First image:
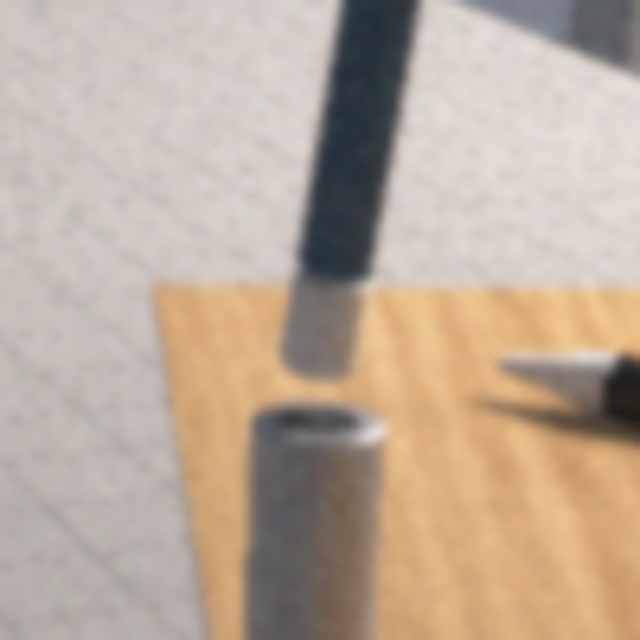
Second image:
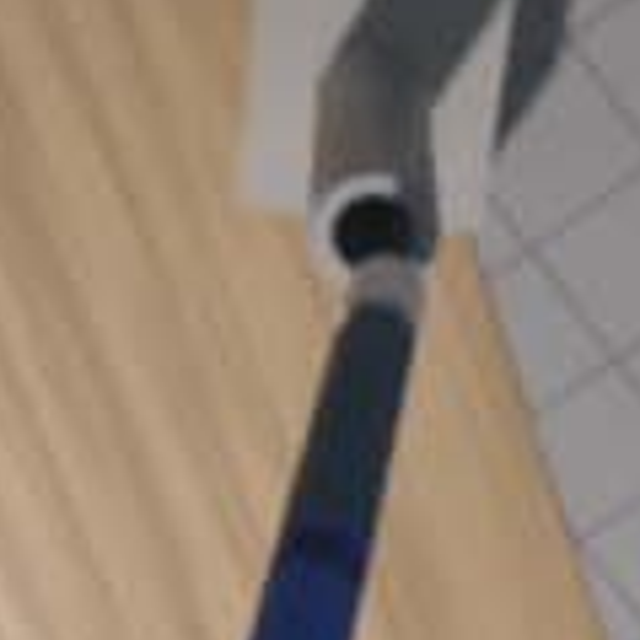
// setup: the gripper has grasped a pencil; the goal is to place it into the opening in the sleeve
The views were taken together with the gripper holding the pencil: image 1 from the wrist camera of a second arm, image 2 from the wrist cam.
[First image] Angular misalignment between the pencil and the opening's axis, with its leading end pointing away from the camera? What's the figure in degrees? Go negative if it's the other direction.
-2
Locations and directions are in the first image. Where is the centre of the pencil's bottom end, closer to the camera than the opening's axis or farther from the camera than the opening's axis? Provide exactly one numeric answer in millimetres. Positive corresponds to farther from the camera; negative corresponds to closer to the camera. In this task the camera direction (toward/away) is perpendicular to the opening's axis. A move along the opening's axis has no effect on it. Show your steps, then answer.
The first image: leading end at [314, 374], opening at [317, 420]
The second image: leading end at [388, 287], opening at [373, 234]
Let g be the gap along the axis, d the offset away from the first image's camera, and s the offset to the right in the first image
s ≈ -0.4 mm
In the first image it looks 4.4 mm out along the axis: 0.95 g + 0.32 d = 4.4
In the second image it looks 5.1 mm out along the axis: 0.37 g + 0.91 d + 0.19 s = 5.1
Solving: g = 3.1 mm, d = 4.4 mm
Answer: 4.4
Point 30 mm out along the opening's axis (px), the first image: [329, 106]
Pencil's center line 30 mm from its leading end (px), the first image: [369, 63]
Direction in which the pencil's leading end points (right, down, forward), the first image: [-0.18, 0.92, 0.36]
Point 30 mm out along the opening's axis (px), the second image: [375, 366]
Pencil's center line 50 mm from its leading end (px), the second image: [315, 579]
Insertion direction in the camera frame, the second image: [0.01, -0.51, 0.86]
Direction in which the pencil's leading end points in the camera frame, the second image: [0.13, -0.57, 0.81]
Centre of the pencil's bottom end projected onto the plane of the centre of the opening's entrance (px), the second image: [387, 274]
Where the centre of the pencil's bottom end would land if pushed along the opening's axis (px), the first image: [313, 405]
